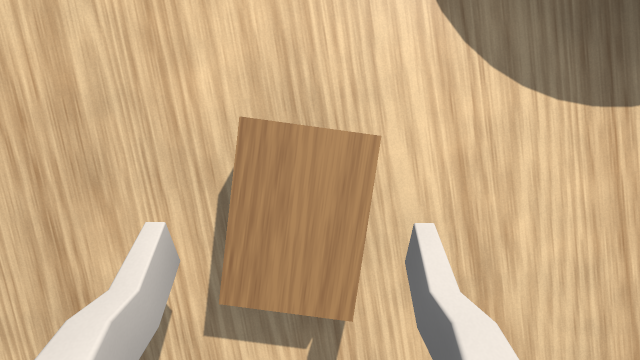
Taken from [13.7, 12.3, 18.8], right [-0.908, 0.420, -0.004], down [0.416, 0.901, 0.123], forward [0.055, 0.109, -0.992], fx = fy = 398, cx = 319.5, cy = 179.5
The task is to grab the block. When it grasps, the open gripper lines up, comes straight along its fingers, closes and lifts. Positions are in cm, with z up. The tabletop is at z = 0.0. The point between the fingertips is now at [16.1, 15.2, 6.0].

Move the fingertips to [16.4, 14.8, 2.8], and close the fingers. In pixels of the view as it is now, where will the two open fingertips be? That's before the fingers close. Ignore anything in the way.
[192, 216] and [382, 217]

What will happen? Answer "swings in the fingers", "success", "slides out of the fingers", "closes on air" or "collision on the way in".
success

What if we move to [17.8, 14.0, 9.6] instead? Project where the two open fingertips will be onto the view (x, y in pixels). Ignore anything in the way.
[33, 267] and [356, 269]

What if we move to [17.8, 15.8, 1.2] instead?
[185, 239] and [356, 240]

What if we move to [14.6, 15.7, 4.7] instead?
[229, 227] and [443, 228]
